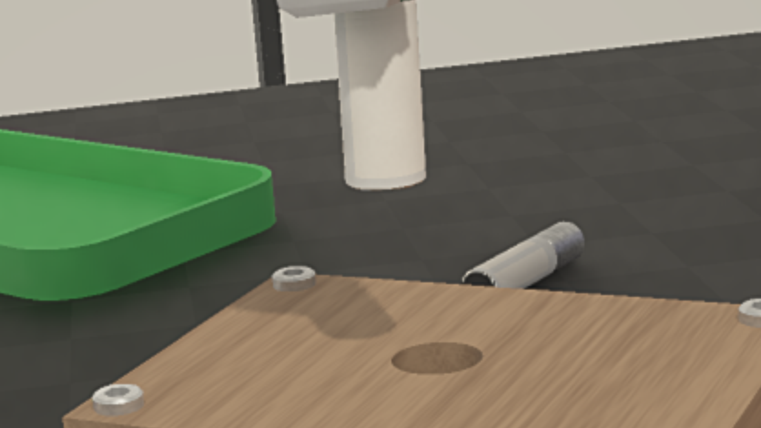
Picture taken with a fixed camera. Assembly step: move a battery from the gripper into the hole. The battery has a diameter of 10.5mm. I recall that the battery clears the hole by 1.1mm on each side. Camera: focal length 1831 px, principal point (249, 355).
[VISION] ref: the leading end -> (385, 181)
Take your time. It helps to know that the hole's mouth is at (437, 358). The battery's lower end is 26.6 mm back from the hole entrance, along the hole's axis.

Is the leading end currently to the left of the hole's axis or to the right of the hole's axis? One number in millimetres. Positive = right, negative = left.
-5.2
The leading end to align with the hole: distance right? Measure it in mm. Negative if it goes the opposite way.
+5.2
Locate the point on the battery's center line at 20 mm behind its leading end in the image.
(376, 28)
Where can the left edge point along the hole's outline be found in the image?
(391, 361)
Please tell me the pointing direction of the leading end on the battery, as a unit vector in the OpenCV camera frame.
[0.08, 0.94, 0.32]
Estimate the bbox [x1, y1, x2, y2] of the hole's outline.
[391, 342, 482, 374]
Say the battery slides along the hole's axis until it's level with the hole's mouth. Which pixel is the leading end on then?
(399, 371)
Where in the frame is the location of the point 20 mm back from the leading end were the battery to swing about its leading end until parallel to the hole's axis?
(375, 29)
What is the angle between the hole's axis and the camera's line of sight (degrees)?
69.5°
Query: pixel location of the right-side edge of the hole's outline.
(482, 354)
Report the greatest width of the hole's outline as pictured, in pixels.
92 px
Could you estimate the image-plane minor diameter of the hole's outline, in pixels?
32 px
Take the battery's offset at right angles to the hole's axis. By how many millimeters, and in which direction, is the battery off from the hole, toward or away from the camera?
4.2 mm toward the camera
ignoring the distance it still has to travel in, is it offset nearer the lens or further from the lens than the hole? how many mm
nearer the lens, 4.2 mm
